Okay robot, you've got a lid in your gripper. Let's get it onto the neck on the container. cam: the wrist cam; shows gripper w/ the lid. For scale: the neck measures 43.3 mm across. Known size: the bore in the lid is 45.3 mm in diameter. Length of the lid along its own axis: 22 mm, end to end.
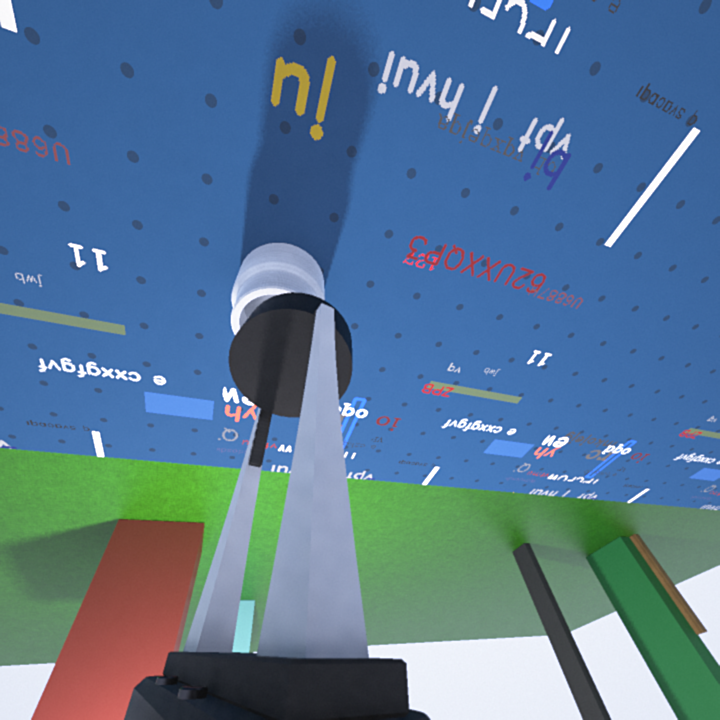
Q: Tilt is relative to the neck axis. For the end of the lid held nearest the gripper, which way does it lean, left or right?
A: left
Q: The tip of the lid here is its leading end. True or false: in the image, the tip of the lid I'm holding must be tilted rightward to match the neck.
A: False
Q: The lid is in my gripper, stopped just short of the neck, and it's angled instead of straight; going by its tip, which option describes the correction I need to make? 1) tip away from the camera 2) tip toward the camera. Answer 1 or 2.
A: 2
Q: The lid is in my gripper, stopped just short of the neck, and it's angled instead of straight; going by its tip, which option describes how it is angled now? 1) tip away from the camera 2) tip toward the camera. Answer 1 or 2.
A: 1
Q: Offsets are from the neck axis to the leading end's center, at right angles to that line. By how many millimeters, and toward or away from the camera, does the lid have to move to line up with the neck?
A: 6 mm away from the camera.
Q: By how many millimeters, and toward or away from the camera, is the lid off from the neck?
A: 6 mm toward the camera.
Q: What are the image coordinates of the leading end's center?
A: (298, 344)
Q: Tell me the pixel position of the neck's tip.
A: (276, 326)
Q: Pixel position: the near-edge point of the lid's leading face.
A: (306, 293)
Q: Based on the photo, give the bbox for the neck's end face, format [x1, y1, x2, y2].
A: [232, 288, 317, 358]
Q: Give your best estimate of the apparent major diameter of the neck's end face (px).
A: 86 px
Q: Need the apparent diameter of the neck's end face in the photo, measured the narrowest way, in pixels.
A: 69 px
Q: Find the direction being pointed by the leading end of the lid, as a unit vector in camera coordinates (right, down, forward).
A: [-0.03, -0.45, 0.89]
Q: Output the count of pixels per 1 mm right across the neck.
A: 2.1
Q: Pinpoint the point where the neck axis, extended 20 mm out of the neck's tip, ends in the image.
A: (272, 350)
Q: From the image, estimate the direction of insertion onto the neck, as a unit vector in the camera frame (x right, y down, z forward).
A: [-0.11, -0.63, 0.77]
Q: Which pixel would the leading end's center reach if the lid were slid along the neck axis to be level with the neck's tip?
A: (300, 318)
